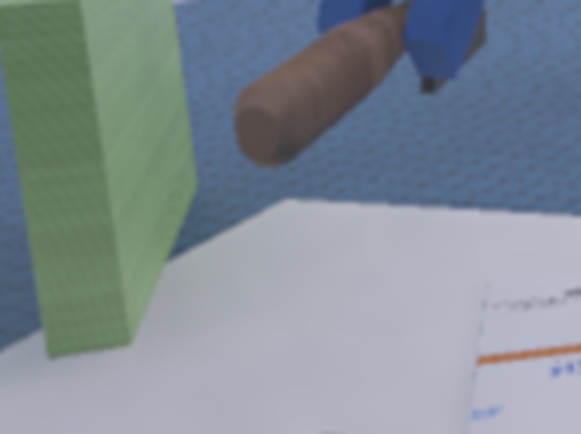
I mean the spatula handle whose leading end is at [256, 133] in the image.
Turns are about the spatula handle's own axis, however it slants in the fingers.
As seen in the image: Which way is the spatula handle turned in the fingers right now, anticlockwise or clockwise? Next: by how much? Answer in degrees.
10.2° anticlockwise
